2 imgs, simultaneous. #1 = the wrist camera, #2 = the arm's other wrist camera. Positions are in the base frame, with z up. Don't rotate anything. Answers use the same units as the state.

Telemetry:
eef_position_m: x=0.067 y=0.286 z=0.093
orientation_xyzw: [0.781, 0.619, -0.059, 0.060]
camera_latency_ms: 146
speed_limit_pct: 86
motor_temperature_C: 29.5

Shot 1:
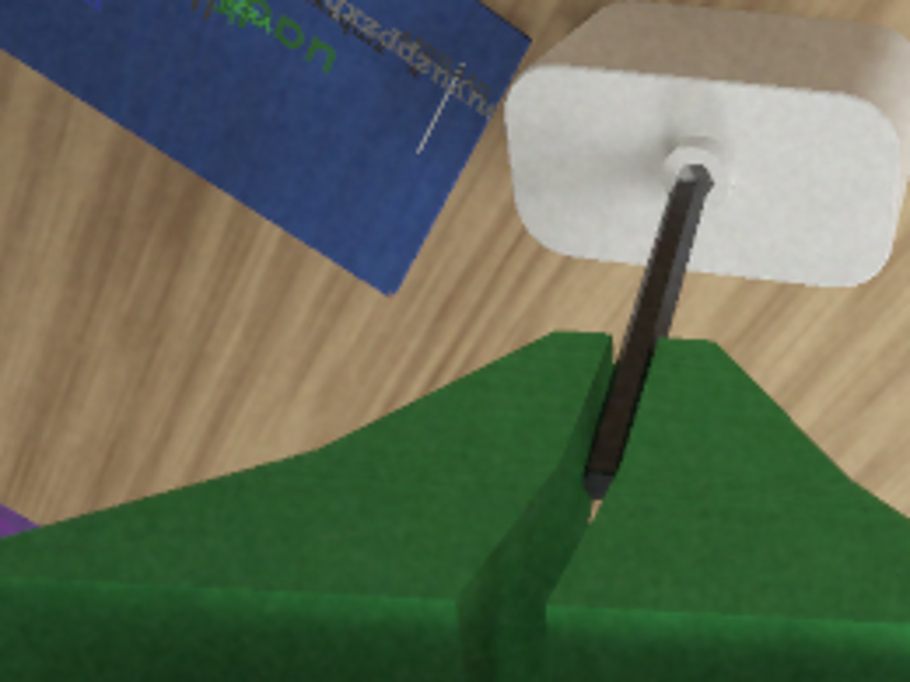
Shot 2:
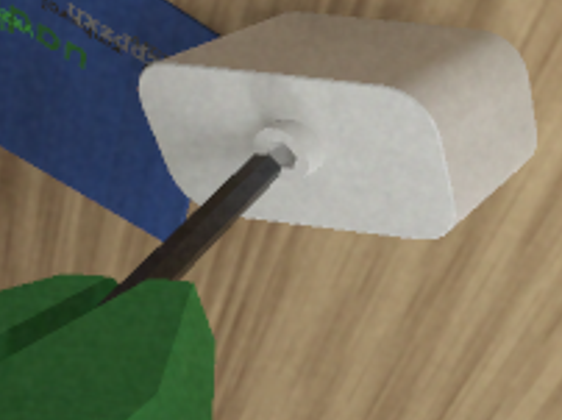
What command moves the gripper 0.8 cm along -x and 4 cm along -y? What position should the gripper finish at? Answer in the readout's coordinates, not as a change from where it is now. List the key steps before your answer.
Now at x=0.067 y=0.286 z=0.093
Move by x=-0.008 y=-0.040 z=0.000
x: 0.067 - 0.008 = 0.059
y: 0.286 - 0.040 = 0.246
z: 0.093 + 0.000 = 0.093
So: x=0.059 y=0.246 z=0.093
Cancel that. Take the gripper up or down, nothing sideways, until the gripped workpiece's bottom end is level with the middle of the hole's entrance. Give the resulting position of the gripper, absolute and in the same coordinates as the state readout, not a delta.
x=0.067 y=0.286 z=0.090
